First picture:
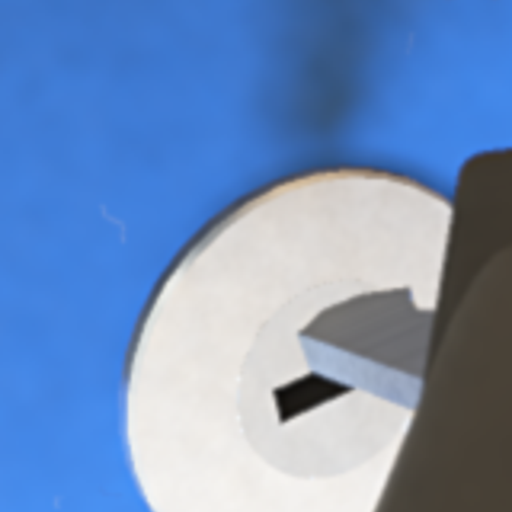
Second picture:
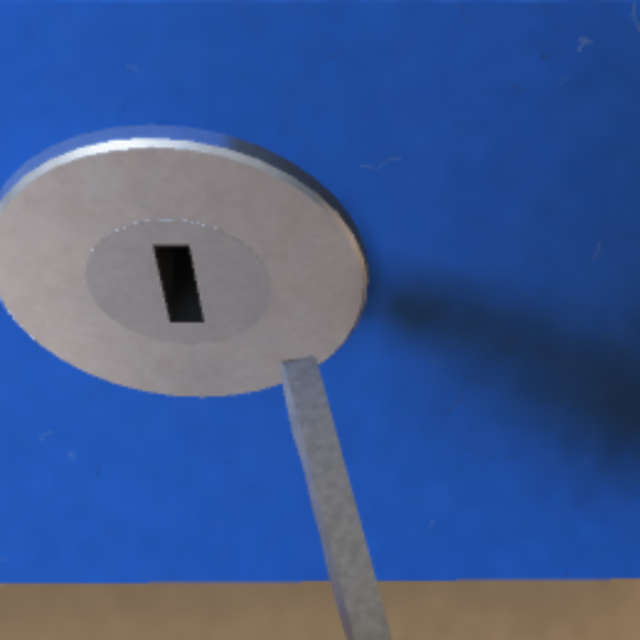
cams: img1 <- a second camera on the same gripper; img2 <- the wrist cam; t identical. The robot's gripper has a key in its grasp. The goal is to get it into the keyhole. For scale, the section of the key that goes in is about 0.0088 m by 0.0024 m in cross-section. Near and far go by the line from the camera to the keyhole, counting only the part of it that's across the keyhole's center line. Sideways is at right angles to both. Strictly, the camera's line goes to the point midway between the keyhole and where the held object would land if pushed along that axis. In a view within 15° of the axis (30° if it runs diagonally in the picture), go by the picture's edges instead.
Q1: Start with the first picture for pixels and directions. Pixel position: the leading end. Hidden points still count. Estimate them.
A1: (347, 318)
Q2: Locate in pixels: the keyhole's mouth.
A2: (332, 380)
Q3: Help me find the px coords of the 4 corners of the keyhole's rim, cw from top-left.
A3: (270, 389), (384, 337), (392, 371), (280, 424)
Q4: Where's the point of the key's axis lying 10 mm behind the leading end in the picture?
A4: (410, 340)
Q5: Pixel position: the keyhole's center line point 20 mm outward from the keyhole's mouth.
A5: (488, 482)
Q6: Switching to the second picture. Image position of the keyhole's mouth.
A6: (179, 284)
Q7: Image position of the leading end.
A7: (296, 370)
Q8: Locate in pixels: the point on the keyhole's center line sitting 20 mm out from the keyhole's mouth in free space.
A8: (165, 493)
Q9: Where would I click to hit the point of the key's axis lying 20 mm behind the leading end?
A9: (351, 581)
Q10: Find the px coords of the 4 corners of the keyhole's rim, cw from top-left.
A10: (152, 244), (189, 244), (204, 322), (169, 322)
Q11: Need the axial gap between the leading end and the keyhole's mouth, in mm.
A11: 11 mm
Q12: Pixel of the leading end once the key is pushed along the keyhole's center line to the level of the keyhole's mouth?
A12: (299, 262)
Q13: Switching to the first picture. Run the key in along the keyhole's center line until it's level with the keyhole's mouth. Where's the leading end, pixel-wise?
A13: (269, 271)
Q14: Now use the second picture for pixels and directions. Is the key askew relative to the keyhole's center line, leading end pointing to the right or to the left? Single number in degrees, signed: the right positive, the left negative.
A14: -12
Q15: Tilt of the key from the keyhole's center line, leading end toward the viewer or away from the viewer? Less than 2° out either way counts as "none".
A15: away
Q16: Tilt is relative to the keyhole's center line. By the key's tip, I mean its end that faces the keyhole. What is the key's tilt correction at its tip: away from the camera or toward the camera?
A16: The tip needs 6° toward the camera.
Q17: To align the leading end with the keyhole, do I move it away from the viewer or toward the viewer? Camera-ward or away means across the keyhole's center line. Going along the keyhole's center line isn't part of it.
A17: away
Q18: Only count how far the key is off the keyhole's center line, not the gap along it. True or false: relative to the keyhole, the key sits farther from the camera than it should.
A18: False
